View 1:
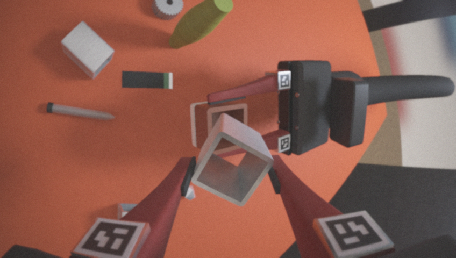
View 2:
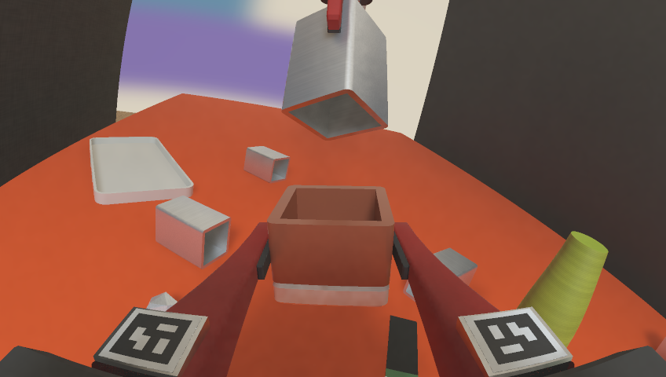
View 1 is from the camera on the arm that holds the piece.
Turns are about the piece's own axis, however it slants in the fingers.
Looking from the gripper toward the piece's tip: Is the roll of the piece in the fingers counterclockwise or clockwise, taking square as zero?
Clockwise
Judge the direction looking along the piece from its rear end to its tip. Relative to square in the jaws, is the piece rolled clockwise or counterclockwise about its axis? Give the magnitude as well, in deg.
Clockwise, 31°
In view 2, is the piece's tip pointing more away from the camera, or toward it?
Toward
